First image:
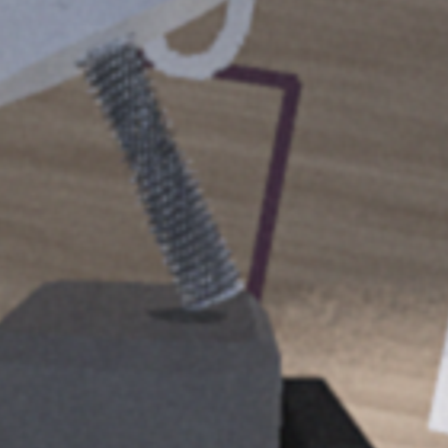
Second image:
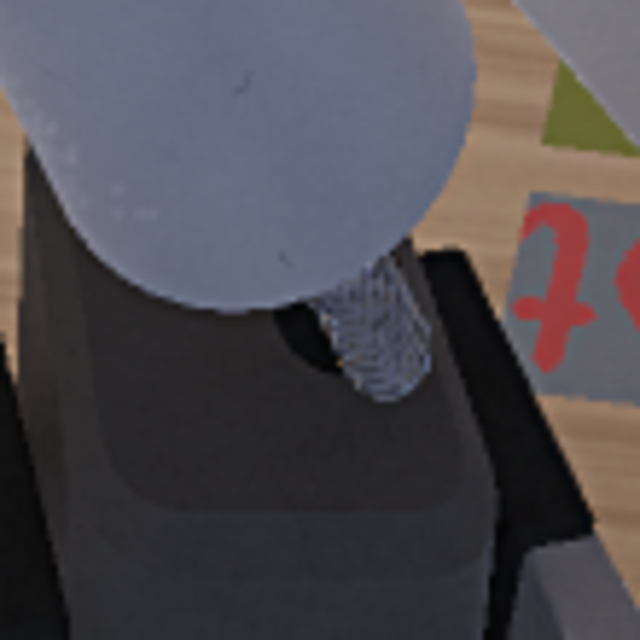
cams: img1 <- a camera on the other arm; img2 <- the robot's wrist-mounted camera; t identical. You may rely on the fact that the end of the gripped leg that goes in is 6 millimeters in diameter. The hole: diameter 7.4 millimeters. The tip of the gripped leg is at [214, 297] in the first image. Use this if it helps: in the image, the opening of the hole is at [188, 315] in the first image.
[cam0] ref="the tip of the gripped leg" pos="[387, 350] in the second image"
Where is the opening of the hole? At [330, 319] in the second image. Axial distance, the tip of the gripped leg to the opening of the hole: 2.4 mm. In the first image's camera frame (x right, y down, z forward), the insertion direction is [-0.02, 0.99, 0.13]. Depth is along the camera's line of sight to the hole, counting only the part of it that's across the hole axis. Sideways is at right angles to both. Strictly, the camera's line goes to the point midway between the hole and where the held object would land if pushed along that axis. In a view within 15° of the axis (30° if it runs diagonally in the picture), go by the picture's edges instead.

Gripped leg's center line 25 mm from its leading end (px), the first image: [98, 32]
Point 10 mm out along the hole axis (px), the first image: [192, 206]
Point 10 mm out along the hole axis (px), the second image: [340, 193]
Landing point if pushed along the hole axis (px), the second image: [384, 381]
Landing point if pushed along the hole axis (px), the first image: [213, 324]
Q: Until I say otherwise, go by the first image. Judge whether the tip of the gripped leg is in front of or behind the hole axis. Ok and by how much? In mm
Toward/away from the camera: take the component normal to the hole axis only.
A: In front, 4 mm
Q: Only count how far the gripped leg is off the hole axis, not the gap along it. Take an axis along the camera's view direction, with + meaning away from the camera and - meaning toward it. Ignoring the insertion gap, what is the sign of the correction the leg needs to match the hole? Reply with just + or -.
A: +
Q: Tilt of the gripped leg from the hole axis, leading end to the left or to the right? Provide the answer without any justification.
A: Right
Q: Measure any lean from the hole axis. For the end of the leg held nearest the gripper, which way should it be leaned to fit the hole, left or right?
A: right
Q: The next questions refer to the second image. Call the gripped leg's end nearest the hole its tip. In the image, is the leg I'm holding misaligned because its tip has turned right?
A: Yes
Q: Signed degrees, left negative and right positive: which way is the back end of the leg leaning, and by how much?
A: -23°
